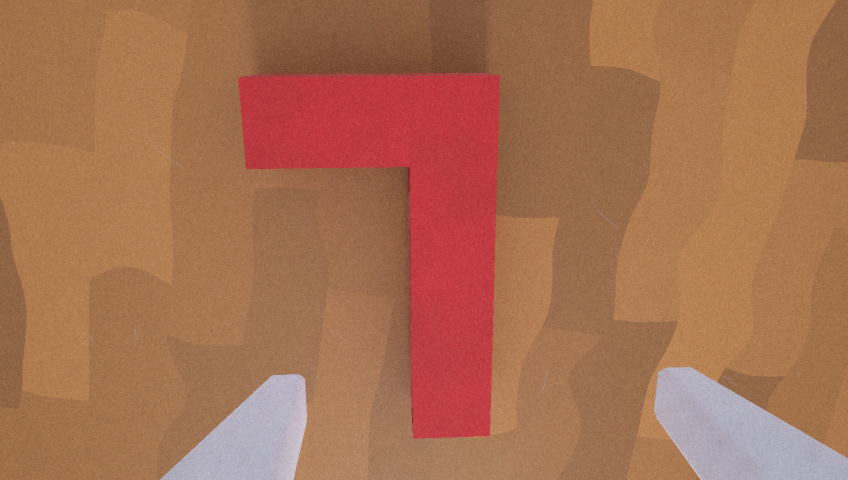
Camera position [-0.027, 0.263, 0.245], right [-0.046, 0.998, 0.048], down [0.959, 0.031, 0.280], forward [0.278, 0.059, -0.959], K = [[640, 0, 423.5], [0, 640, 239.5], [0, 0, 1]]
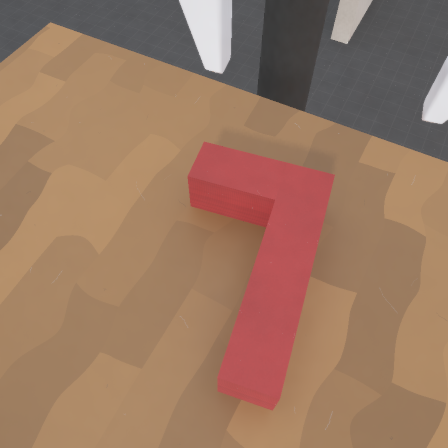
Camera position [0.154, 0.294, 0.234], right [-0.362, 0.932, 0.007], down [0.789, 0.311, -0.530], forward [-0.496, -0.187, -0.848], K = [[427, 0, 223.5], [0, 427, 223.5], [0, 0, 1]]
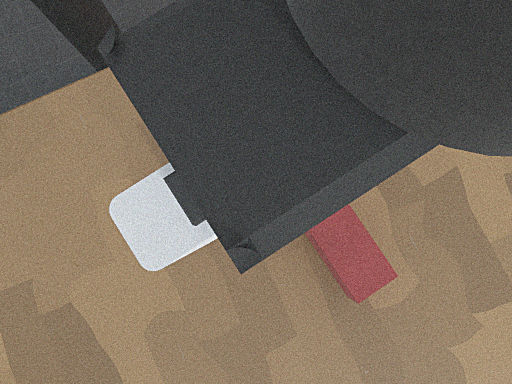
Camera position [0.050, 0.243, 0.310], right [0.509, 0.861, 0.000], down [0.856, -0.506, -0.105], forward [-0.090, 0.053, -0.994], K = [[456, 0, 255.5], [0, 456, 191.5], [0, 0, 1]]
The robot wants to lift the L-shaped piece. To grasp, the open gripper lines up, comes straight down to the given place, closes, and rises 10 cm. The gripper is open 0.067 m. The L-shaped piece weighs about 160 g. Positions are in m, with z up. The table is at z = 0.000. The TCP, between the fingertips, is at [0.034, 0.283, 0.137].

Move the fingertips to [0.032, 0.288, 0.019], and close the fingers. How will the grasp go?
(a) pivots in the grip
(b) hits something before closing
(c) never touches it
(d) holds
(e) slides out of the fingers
d

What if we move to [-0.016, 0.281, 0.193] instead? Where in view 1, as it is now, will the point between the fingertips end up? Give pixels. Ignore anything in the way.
[598, 198]

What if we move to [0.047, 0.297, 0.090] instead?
[510, 346]

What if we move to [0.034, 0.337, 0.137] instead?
[759, 399]

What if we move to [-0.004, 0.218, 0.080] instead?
[211, 140]
